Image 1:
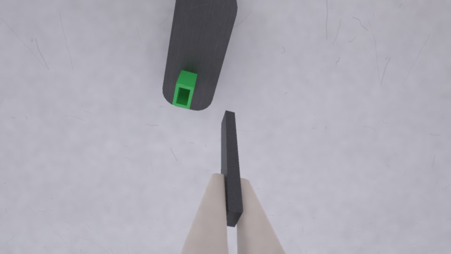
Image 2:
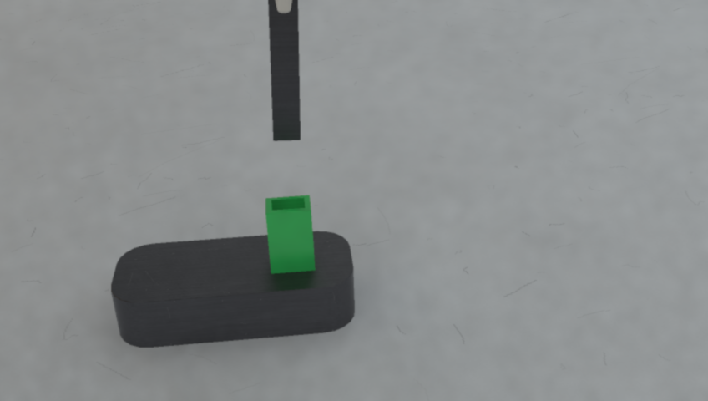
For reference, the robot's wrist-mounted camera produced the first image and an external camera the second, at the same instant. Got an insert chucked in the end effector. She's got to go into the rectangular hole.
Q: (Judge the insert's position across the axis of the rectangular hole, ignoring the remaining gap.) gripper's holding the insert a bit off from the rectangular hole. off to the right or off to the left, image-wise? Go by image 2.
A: to the right

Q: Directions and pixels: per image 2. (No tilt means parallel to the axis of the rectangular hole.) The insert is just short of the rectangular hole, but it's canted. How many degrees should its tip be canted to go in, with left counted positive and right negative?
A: -3°

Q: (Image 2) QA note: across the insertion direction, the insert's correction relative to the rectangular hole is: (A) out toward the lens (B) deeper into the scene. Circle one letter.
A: A

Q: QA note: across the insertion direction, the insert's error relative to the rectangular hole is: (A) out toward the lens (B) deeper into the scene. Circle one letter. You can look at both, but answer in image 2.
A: B
